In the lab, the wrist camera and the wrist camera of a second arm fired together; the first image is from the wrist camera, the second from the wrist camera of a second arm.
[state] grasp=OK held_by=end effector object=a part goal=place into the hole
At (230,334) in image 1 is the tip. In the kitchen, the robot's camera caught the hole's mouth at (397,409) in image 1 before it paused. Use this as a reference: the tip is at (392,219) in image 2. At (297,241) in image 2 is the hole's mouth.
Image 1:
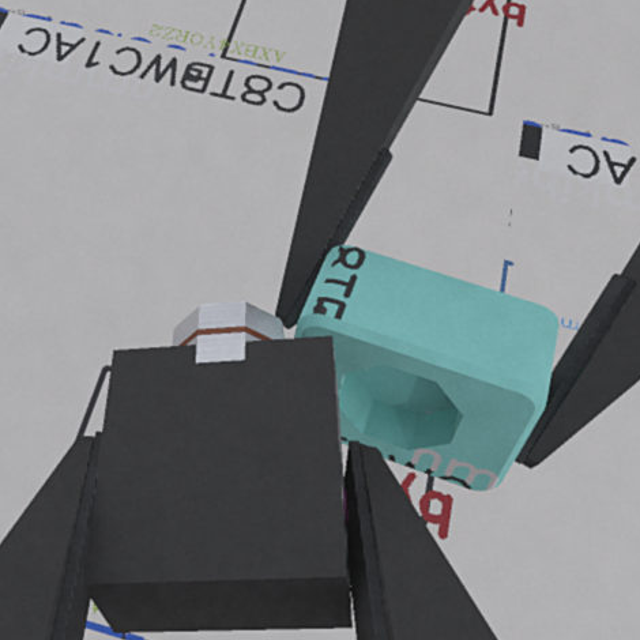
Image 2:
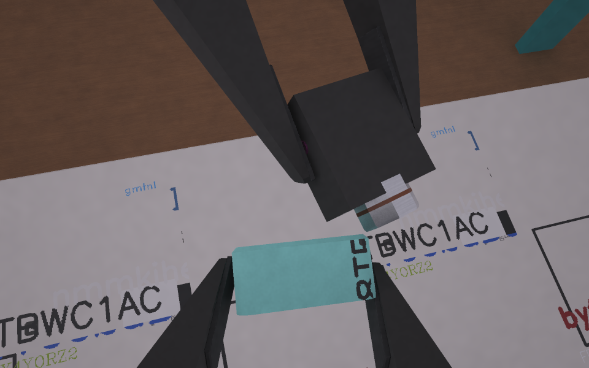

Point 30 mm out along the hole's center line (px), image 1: (340,593)
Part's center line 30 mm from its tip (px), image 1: (224,532)
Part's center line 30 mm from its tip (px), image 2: (343,122)
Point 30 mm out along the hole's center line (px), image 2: (286,137)
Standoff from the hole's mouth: 3.1 mm
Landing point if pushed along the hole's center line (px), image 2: (394,230)
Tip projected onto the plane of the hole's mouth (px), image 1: (238,319)
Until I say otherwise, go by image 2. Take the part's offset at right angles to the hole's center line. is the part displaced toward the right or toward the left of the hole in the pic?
toward the right
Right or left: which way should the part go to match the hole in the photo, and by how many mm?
Left, 26.5 mm
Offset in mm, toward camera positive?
0.7 mm
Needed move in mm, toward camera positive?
-0.7 mm
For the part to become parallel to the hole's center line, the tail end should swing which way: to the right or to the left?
Right
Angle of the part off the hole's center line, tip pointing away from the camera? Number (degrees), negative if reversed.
+3
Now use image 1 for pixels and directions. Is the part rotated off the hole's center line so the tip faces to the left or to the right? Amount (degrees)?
Left, 20°
